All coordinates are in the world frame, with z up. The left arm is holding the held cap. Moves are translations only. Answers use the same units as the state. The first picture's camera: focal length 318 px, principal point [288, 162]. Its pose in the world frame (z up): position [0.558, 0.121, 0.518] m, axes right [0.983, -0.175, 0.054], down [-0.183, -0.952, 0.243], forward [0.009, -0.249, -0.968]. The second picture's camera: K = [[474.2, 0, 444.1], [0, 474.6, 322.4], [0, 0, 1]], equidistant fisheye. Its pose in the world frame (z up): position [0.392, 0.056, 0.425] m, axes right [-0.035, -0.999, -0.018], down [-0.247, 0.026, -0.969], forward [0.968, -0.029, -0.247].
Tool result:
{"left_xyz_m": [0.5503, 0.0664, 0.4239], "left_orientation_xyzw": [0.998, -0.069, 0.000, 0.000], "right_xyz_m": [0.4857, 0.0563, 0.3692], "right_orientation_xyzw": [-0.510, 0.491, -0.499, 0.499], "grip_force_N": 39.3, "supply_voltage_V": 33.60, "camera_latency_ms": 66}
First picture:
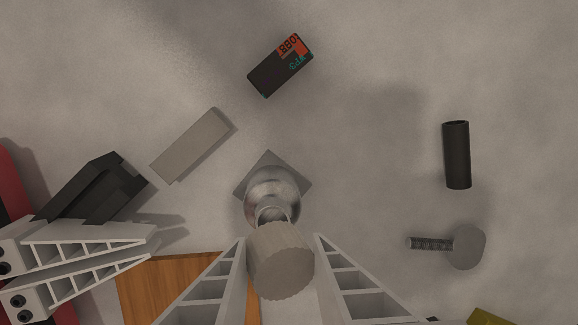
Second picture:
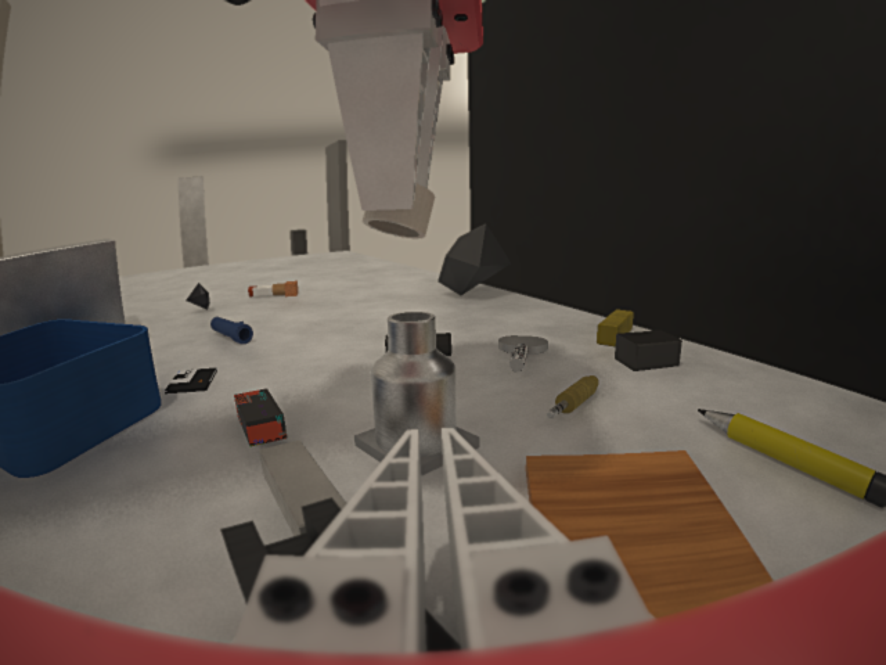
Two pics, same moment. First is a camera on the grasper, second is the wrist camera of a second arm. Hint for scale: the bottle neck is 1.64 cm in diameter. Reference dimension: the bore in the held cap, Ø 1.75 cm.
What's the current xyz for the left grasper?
[0.5503, 0.0664, 0.4239]
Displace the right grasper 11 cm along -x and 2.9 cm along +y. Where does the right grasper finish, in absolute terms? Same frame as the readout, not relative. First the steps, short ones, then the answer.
Now at [0.4857, 0.0563, 0.3692]
Move by [-0.1100, 0.0290, 0.0000]
x: 0.4857 - 0.1100 = 0.3757
y: 0.0563 + 0.0290 = 0.0853
z: 0.3692 + 0.0000 = 0.3692
So: [0.3757, 0.0853, 0.3692]
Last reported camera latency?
66 ms
